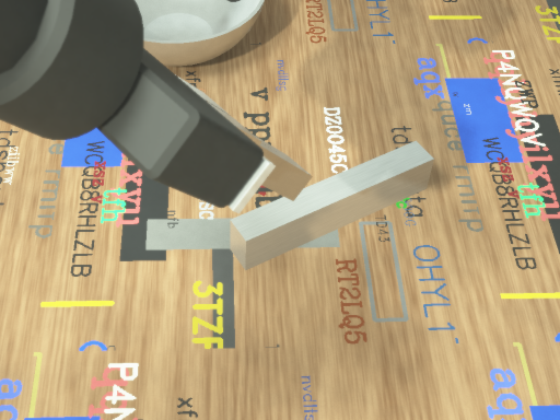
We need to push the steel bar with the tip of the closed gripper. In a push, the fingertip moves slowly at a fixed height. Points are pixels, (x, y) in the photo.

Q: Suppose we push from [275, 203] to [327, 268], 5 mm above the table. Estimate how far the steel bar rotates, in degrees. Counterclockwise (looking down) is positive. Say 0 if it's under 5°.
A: 42
